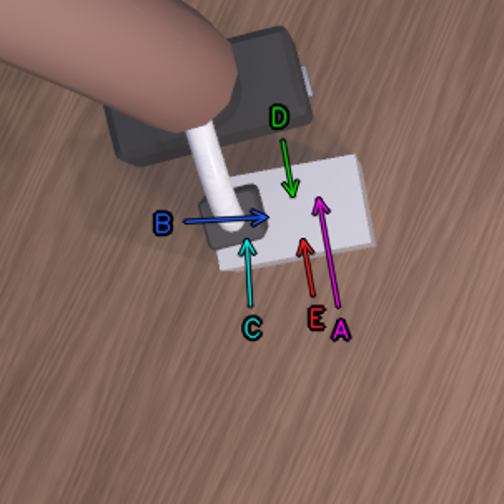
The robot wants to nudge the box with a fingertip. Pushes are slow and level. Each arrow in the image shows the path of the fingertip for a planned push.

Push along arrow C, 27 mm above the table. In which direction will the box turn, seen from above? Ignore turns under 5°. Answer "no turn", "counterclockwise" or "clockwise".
clockwise
